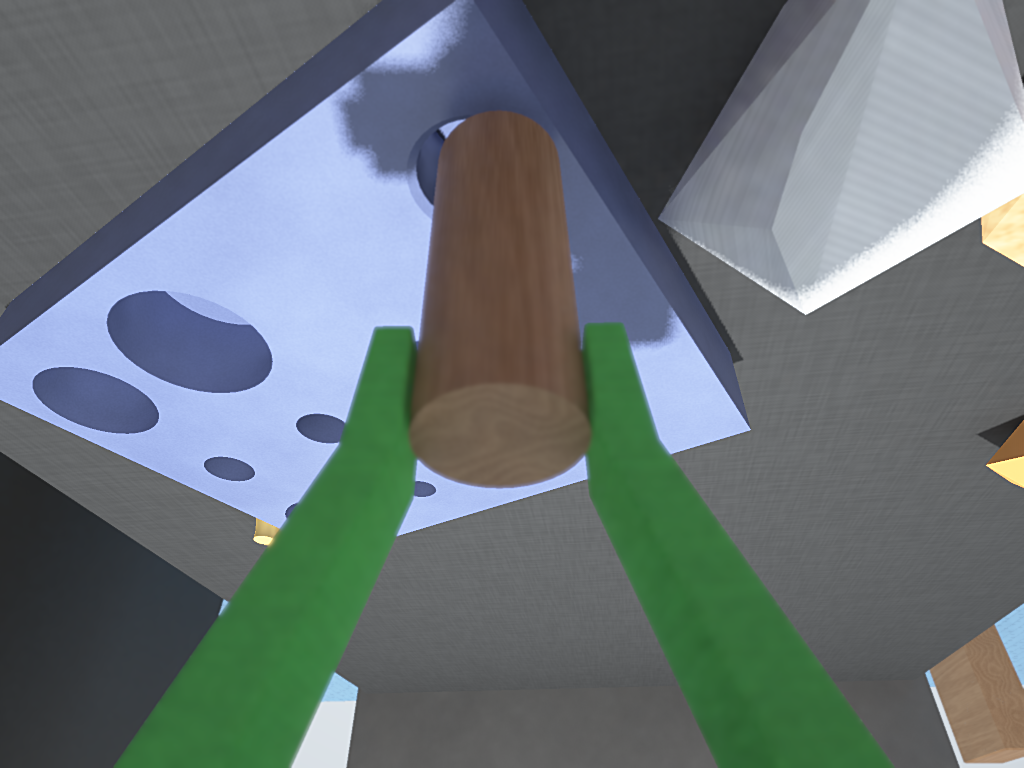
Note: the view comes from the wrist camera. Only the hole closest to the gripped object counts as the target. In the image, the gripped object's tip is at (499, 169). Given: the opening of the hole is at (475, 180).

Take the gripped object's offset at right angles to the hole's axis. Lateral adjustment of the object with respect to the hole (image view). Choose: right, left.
Left
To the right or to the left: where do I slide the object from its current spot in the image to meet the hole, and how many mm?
To the left, 5.2 mm
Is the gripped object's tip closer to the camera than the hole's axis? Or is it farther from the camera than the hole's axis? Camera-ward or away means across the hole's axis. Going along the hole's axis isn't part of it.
Closer
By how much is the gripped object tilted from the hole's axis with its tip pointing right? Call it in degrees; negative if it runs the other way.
-1
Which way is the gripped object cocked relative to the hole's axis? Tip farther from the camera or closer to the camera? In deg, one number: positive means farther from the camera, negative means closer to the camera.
2
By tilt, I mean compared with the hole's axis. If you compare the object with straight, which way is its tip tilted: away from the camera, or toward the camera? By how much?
Away from the camera, 2 degrees
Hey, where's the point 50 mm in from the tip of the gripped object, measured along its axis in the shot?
(499, 335)
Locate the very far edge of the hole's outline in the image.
(473, 228)
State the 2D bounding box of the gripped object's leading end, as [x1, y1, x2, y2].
[438, 110, 559, 220]
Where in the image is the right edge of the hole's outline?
(534, 185)
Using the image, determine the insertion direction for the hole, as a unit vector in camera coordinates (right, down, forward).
[0.01, -0.79, 0.61]
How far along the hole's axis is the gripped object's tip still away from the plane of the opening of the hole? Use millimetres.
7.6 mm
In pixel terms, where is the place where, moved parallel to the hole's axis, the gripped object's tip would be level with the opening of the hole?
(499, 149)
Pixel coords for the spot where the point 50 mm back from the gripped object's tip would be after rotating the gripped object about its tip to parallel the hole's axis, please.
(492, 342)
